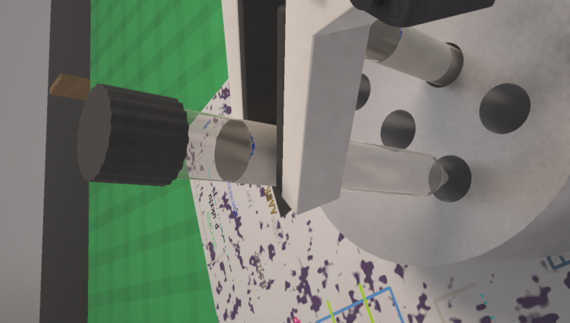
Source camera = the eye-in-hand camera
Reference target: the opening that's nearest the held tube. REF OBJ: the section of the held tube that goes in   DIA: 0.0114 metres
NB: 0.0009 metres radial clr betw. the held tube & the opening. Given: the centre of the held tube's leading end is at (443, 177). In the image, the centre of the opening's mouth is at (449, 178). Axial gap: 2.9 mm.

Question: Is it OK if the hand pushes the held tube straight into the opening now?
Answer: Yes. It's lined up and straight, so slide it straight in.
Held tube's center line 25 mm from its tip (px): (386, 170)
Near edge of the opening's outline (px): (471, 181)
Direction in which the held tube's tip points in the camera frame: [0.76, 0.09, 0.65]
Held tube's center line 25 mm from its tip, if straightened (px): (386, 169)
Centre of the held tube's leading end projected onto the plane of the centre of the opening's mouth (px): (449, 178)
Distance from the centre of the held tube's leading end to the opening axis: 0.1 mm
